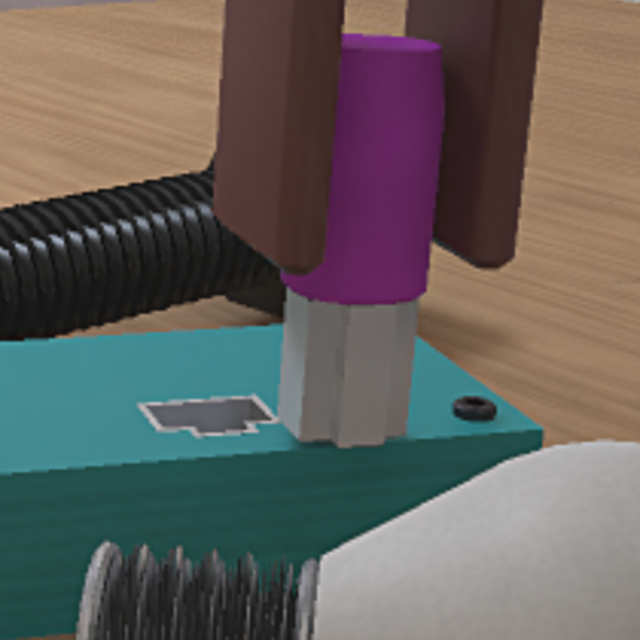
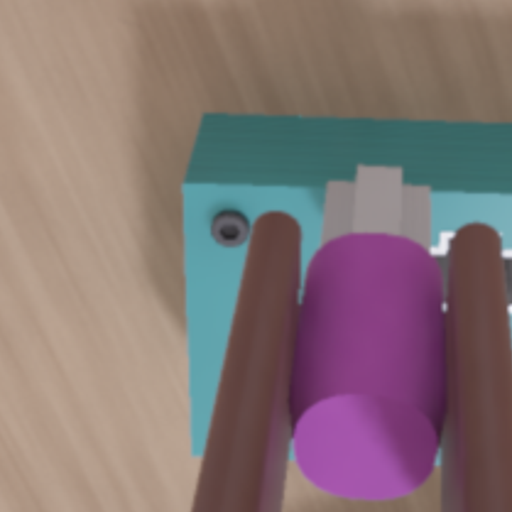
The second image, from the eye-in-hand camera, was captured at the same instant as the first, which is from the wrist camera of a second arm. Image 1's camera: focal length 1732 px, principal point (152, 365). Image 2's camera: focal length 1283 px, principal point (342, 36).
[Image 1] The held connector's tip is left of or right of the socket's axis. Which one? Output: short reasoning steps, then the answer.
Tip at (340, 428), socket at (208, 413)
Gap along the axis ≈ 1.2 mm
Pushed straight in, it lands at (340, 439)
Its miss has a component of 133.0 px right
Scale that way ≈ 9.57 px/mm
Offset = 133.0 / 9.57 = 13.9 mm
Final answer: Right
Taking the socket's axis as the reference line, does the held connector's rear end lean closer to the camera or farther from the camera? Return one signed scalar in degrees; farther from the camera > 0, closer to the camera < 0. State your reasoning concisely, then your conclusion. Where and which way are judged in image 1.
If it were straight, the held connector would be seen about 69° from end-on
It's seen about 70° from end-on
Its rear end leans 70 - 69 = 1° farther from the camera, so its tip points closer to the camera
Final answer: 1
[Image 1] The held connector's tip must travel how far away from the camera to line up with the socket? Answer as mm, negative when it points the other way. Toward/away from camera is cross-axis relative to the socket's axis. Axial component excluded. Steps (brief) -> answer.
Image 1: tip at (340, 428), socket at (208, 413)
Image 2: tip at (377, 207), socket at (467, 279)
Let g be the gap along the axis, d the offset away from image 1's camera, and s the offset to the right in image 1
s ≈ 13.9 mm
In image 1 it looks -1.0 mm out along the axis: 0.94 g + 0.35 d - 0.01 s = -1.0
In image 2 it looks -9.0 mm out along the axis: 0.56 g + 0.72 d - 0.41 s = -9.0
Solving: g = 1.1 mm, d = -5.5 mm
Final answer: 5.5
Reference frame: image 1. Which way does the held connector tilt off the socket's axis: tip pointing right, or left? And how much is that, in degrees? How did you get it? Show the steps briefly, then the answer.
Tip at (340, 428)
30 mm back along its center line: (365, 139)
If it were straight, that would be at (360, 140)
The difference has a component of 5.7 px right
At about 10.34 px/mm, that's 5.7 / 10.34 = 0.6 mm
Its rear end leans asin(0.6 / 30) = 1° that way, so its tip points left
Final answer: 1° left
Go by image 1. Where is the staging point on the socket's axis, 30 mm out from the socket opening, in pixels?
(219, 135)
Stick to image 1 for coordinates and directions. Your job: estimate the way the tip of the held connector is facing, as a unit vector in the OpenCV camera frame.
[-0.05, 0.95, 0.31]
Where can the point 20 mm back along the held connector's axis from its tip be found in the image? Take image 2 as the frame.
(372, 312)
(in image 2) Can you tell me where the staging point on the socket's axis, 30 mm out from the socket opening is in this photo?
(486, 456)
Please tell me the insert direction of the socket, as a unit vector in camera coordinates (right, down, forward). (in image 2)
[0.03, -0.40, 0.92]
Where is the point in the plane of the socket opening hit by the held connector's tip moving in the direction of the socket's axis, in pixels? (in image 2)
(377, 202)
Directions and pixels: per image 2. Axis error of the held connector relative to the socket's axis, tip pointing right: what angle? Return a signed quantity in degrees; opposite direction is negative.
1
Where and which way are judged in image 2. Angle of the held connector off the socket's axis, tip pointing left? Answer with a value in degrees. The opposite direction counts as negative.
-1
